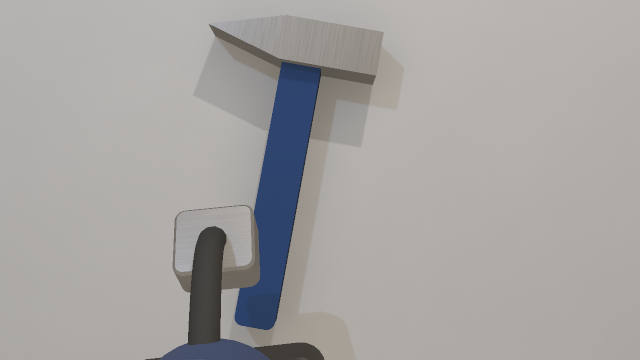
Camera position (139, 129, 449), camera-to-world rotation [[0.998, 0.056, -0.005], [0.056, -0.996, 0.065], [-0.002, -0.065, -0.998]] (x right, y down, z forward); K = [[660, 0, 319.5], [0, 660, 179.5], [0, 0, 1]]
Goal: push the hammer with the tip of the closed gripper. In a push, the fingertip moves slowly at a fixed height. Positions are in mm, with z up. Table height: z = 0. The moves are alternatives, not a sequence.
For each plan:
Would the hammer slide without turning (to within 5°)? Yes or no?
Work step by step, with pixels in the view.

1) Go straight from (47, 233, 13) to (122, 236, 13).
Center of mass: (308, 61)
Path: (193, 60) to (305, 62)
Looking along the push, its line passes 1 mm right of the center of mass.
That leaves almost no lever to turn it.
Answer: Yes

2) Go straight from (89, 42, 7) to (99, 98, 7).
Center of mass: (308, 61)
Path: (237, 351) to (257, 267)
Looking along the push, its line passes 1 mm left of the center of mass.
That leaves almost no lever to turn it.
Answer: Yes
